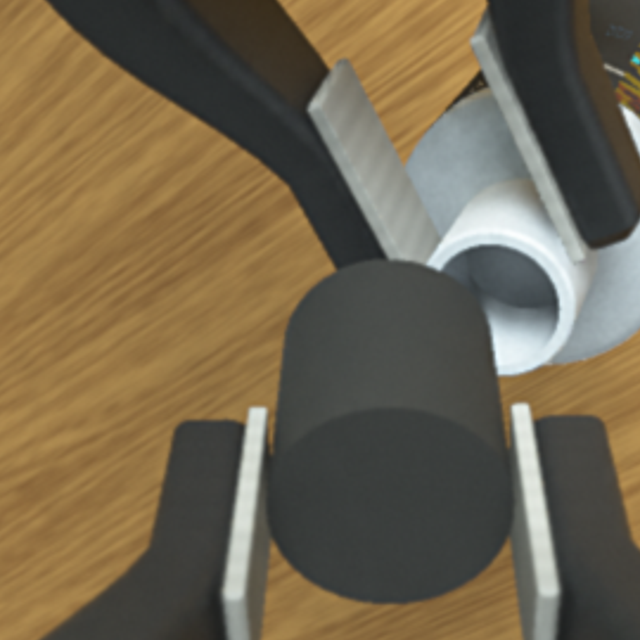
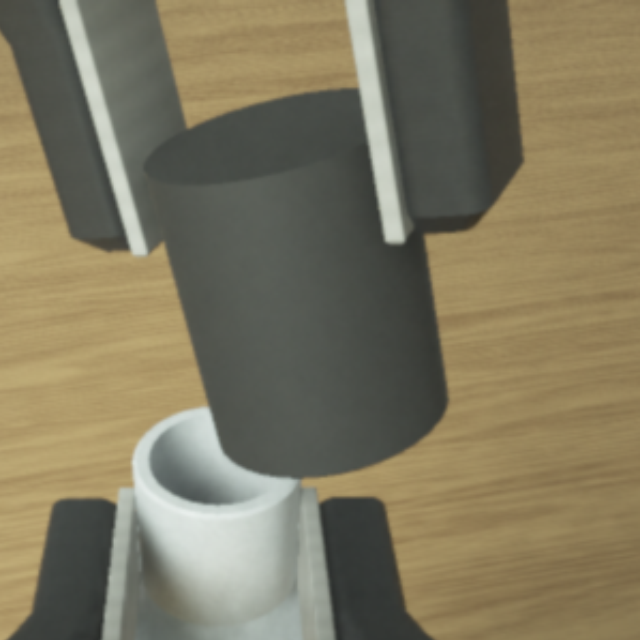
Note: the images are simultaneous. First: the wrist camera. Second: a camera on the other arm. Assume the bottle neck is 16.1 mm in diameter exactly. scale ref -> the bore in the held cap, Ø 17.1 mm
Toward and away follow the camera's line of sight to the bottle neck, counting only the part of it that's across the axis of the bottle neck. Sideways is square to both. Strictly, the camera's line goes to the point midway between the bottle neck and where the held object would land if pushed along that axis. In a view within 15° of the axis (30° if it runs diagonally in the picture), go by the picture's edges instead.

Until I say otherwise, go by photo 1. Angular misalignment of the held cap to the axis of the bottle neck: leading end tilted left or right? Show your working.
Leading end at (388, 352)
20 mm back along its center line: (389, 469)
If it were straight, that would be at (324, 450)
The difference has a component of 65.7 px right
At about 11.28 px/mm, that's 65.7 / 11.28 = 5.8 mm
Its back end leans asin(5.8 / 20) = 17° that way, so its leading end points left
So: left

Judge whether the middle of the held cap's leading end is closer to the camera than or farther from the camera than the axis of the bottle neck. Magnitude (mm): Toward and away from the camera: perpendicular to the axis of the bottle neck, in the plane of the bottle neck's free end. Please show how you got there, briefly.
Photo 1: leading end at (388, 352), bottle neck at (494, 305)
Photo 2: leading end at (332, 417), bottle neck at (217, 458)
Let g be the gap along the axis, d the offset away from photo 1's camera, and s the offset to the right in photo 1
s ≈ -6.8 mm
In photo 1 it looks 9.1 mm out along the axis: 0.46 g + 0.89 d + 0.05 s = 9.1
In photo 2 it looks 3.7 mm out along the axis: 0.75 g + 0.41 d + 0.51 s = 3.7
Solving: g = 5.2 mm, d = 7.9 mm
So: 7.9 mm farther
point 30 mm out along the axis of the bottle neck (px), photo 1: (415, 453)
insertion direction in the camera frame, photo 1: [0.29, -0.51, 0.81]
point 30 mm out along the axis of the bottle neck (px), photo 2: (216, 163)
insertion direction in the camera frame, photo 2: [0.01, 0.71, 0.70]
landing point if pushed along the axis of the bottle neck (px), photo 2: (328, 460)
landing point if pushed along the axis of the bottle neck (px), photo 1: (402, 330)

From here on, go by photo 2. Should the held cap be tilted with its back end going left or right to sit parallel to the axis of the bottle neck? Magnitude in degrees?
14° right
